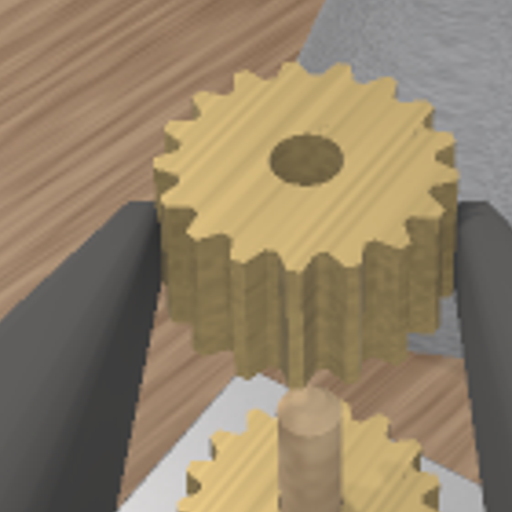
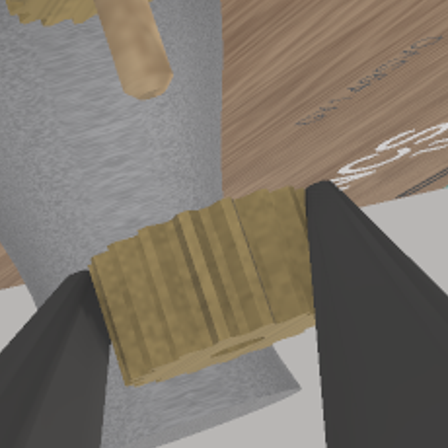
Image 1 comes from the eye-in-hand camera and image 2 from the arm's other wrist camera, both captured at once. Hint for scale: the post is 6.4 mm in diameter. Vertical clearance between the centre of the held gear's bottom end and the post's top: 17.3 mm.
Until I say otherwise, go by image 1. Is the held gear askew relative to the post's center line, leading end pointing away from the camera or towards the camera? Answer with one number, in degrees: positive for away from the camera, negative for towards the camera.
0

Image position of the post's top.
[309, 400]

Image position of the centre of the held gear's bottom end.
[307, 275]

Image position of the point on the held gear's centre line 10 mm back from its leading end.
[306, 196]

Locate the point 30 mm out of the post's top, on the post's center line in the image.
[306, 174]

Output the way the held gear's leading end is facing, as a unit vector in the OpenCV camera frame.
[0.00, 0.82, 0.57]

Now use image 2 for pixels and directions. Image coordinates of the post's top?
[152, 94]

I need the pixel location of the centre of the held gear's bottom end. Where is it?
[197, 228]

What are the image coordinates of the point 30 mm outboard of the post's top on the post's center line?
[232, 332]

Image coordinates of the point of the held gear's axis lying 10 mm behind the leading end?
[224, 309]

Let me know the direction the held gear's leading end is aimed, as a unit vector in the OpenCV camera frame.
[-0.32, -0.89, 0.31]

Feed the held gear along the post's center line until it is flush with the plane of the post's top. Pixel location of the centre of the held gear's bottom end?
[152, 94]

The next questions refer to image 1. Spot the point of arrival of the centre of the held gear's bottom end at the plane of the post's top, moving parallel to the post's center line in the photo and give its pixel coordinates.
[309, 400]
